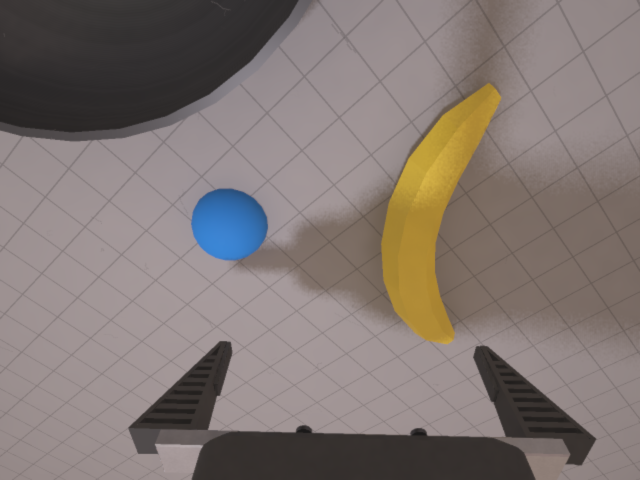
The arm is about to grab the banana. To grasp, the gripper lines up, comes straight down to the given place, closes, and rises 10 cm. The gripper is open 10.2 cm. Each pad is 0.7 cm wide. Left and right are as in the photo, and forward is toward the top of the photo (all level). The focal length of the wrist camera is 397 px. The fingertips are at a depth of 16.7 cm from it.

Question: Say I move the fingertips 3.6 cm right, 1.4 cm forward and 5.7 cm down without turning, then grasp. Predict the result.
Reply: It's held firmly, and lifts cleanly.
